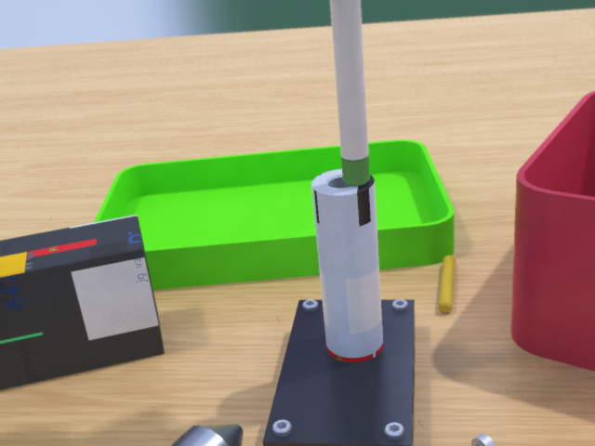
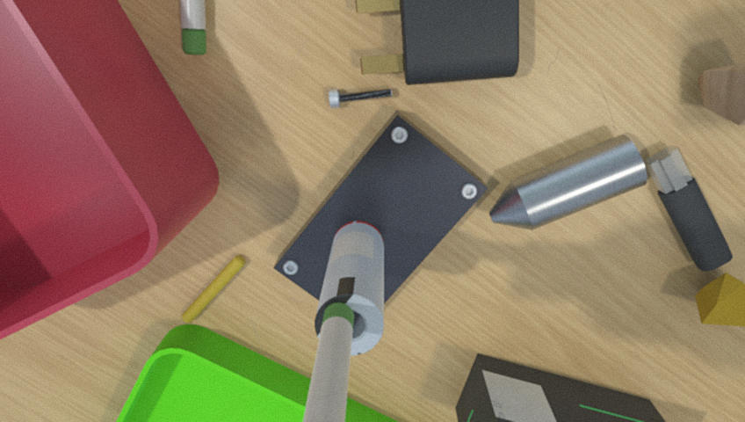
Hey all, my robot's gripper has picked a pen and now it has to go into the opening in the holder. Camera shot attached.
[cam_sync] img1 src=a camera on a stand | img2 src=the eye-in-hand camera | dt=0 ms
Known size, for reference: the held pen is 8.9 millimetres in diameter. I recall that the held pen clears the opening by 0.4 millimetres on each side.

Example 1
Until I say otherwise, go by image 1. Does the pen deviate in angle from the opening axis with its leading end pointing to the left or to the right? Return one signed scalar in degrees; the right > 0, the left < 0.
-0.1
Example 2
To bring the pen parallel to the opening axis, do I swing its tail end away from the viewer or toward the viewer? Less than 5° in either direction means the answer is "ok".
ok
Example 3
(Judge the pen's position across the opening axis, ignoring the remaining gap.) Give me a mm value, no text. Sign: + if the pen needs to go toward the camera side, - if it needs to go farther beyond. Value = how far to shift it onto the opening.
-1.8
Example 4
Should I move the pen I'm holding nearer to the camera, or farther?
I should move it farther.
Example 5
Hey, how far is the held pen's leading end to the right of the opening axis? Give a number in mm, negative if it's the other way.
4.5
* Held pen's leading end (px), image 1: (356, 181)
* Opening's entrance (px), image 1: (342, 180)
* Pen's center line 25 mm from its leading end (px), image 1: (352, 109)
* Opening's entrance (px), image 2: (349, 326)
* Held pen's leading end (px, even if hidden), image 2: (339, 314)
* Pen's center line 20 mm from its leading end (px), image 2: (334, 350)
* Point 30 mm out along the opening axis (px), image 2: (342, 386)
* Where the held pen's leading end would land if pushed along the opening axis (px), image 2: (339, 314)
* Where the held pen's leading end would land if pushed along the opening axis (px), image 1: (356, 182)
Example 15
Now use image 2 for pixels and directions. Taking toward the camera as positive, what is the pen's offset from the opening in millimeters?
3.5 mm
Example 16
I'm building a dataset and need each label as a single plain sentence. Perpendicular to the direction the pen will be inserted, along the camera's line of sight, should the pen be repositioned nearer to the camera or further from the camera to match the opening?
It should be repositioned further from the camera.
